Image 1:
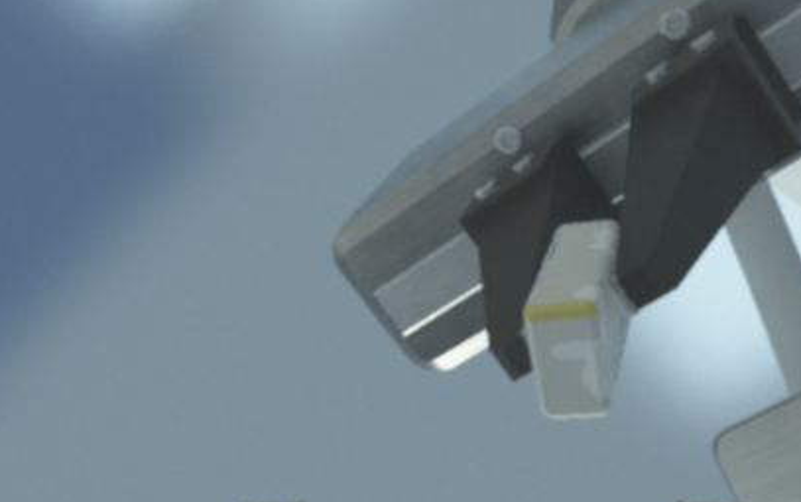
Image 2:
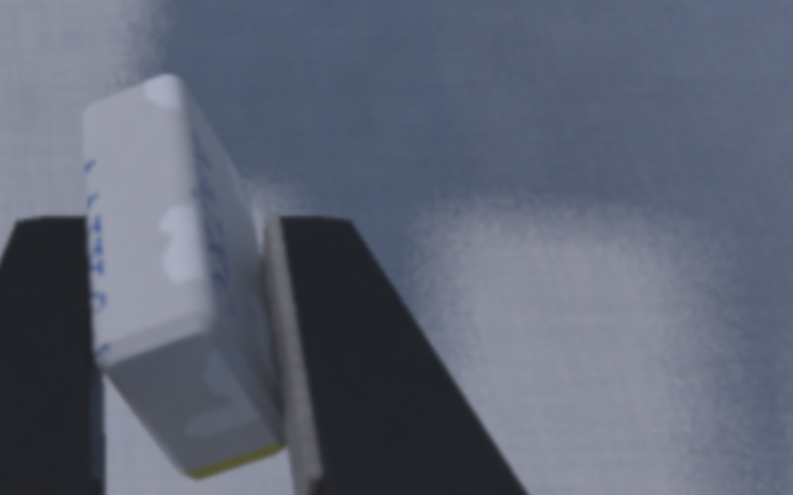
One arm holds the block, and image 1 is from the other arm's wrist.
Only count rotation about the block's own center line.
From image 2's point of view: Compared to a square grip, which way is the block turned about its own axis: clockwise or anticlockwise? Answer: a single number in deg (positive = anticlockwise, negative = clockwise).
27
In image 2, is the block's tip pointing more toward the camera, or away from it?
Away
